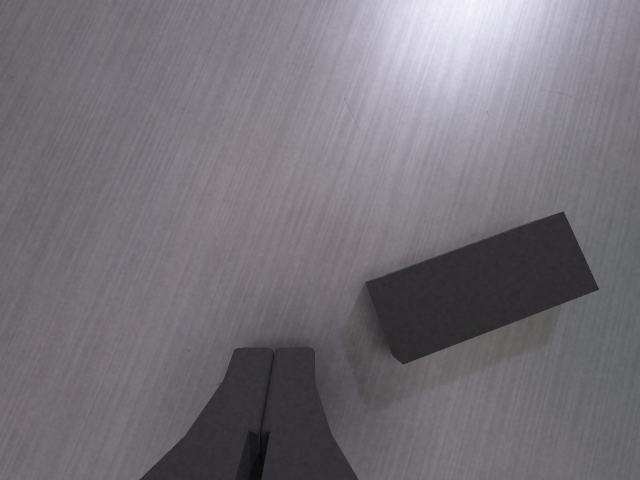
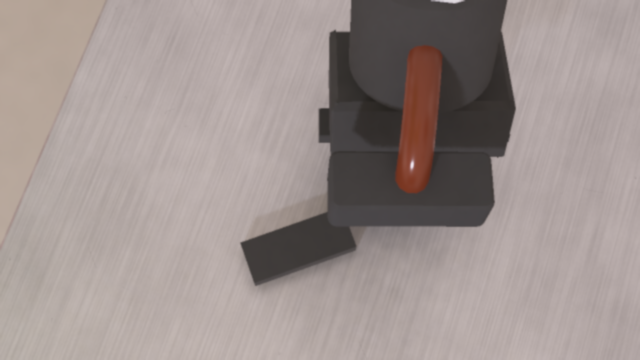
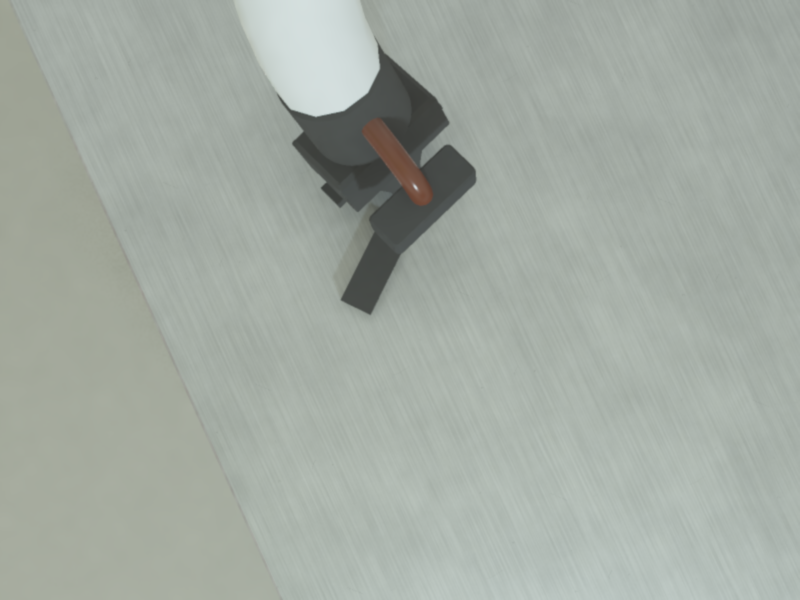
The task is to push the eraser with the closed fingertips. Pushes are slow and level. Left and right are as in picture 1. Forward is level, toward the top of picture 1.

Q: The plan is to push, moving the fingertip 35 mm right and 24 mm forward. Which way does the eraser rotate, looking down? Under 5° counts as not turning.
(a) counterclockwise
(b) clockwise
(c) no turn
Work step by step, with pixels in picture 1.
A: The push goes from (275, 376) to (396, 290).
In picture 1, it goes mostly right.
The center of mass is at (475, 285).
The push's line passes above the center of mass.
Pushing right, above the center of mass, turns it clockwise.
Answer: b

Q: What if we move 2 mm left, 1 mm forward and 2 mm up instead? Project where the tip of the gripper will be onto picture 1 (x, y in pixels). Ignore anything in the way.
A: (266, 373)

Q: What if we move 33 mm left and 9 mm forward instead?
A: (159, 342)
